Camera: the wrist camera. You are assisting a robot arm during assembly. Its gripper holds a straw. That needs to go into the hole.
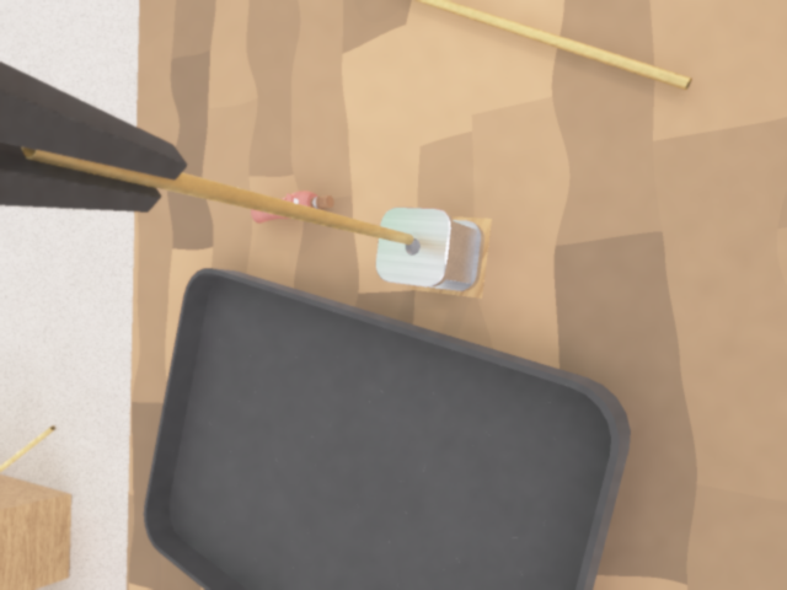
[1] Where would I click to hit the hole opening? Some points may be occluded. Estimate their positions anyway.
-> [412, 246]
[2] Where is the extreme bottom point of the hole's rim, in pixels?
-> [410, 255]
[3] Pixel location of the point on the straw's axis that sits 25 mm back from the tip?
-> [377, 231]
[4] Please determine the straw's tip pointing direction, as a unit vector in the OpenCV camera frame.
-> [0.44, 0.02, 0.90]
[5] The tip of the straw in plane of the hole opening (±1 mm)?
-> Yes
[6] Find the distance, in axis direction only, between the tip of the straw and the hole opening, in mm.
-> 0
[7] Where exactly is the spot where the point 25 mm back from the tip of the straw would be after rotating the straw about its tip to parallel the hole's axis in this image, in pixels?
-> [373, 230]
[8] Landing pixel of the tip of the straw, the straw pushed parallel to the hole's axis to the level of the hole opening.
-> [409, 239]
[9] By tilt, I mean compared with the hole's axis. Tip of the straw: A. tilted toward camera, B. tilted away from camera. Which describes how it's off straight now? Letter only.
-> B
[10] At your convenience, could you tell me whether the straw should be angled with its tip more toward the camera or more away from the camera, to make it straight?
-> Toward
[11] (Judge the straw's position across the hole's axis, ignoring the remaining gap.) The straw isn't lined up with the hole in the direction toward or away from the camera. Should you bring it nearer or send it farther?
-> Nearer
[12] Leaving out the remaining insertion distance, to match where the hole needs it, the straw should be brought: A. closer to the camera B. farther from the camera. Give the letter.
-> A
